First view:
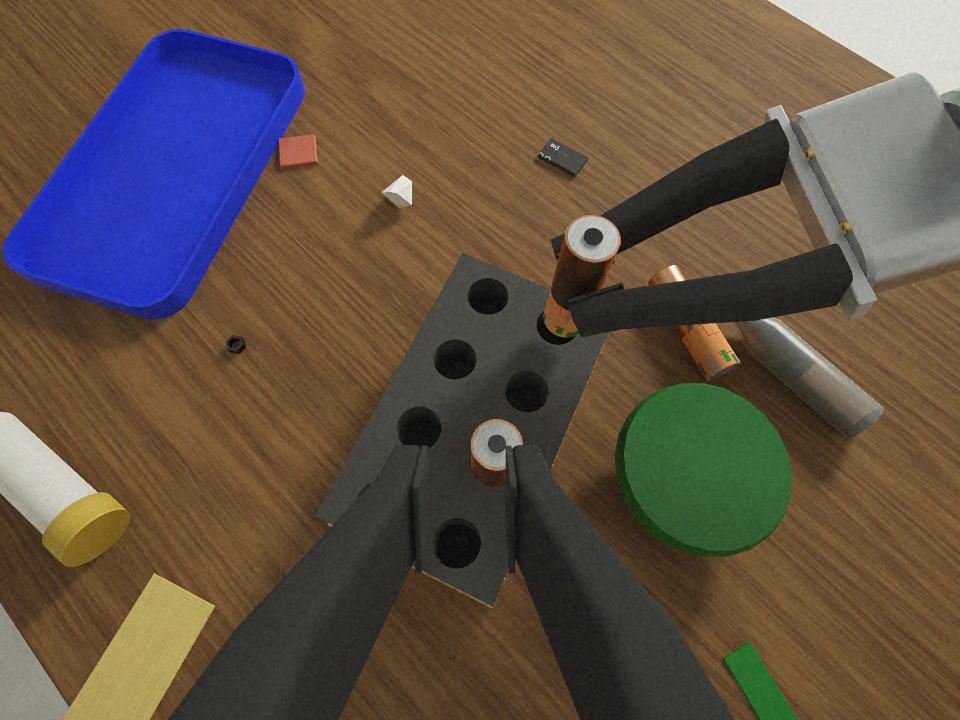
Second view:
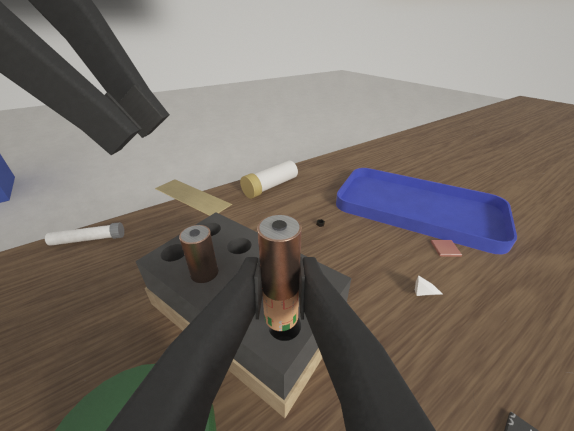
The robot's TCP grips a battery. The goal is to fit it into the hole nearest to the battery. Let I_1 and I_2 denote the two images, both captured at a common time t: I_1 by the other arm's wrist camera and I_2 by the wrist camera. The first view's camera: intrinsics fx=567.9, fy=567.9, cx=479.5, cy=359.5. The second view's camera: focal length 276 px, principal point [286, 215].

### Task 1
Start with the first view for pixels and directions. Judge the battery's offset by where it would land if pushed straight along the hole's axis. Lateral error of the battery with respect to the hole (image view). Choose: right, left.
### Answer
Right
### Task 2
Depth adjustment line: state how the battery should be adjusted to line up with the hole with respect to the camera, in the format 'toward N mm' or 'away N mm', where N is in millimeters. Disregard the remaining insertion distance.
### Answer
away 1.0 mm
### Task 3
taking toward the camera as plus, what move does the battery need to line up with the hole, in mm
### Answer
-1.0 mm
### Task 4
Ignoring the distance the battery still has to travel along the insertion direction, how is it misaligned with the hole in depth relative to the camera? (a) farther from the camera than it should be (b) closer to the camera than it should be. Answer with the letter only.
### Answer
b
